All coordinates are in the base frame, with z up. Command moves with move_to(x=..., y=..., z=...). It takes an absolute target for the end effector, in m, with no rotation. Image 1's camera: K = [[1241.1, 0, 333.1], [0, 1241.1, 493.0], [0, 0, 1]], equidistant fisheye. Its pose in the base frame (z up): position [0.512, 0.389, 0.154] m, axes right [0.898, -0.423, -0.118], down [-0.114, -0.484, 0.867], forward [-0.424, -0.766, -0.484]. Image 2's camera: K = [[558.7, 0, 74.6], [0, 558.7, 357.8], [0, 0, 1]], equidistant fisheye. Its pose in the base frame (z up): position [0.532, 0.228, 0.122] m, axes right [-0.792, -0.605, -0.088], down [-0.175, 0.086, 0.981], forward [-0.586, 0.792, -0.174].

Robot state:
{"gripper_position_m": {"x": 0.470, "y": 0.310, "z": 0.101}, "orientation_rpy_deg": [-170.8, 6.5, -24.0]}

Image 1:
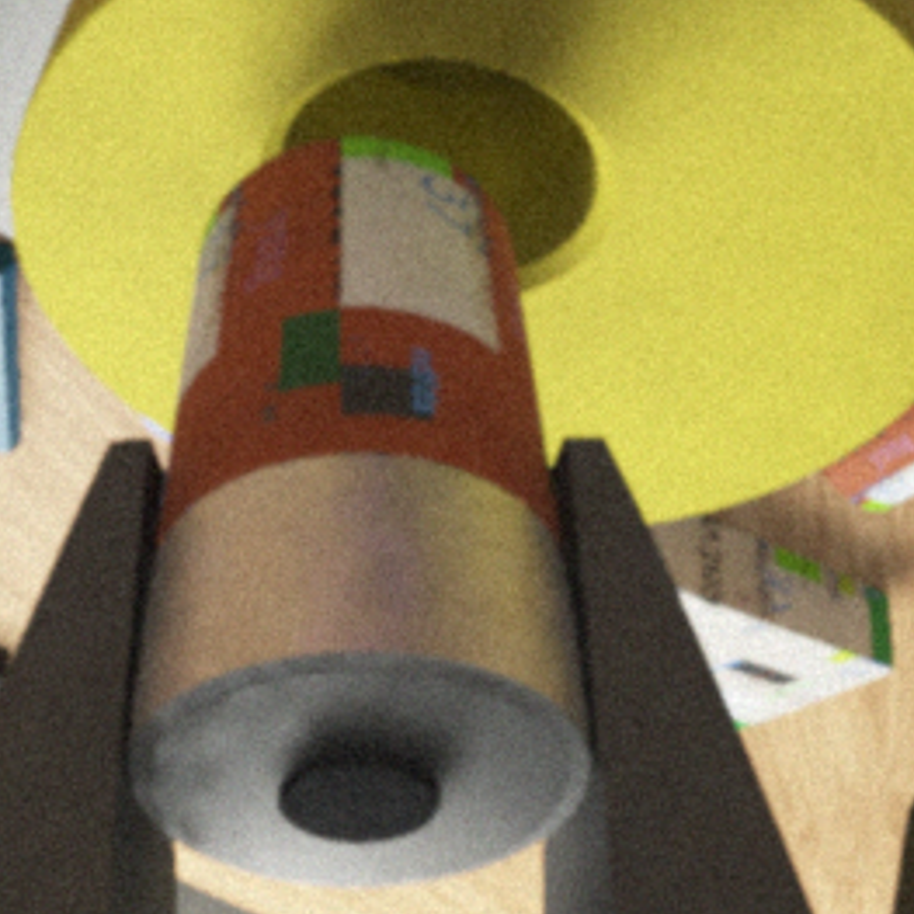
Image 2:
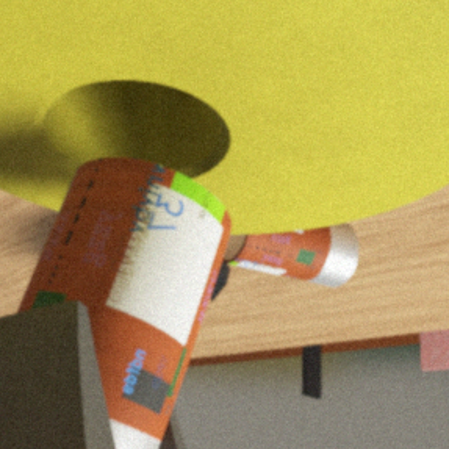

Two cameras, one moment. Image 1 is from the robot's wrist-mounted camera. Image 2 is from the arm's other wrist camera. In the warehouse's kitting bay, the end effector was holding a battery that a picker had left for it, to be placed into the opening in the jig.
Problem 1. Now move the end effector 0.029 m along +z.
move_to(x=0.470, y=0.310, z=0.130)
